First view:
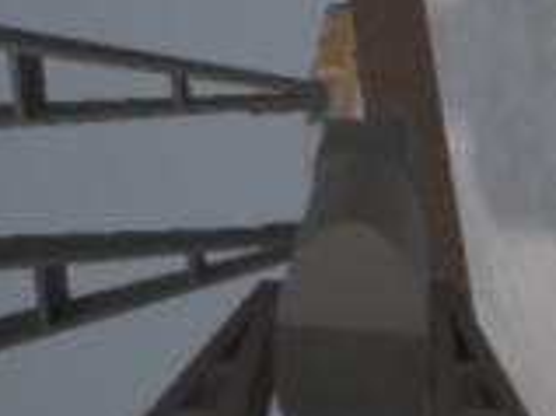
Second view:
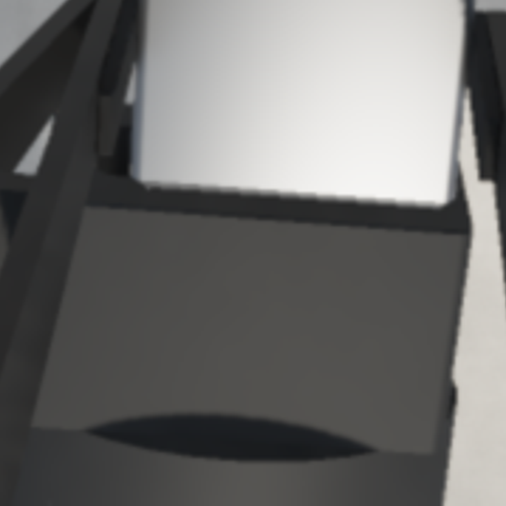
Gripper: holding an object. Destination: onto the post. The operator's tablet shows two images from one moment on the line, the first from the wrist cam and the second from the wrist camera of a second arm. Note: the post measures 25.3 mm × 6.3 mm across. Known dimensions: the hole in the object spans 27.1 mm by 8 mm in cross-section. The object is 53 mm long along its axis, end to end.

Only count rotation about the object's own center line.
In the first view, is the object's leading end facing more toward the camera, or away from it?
away
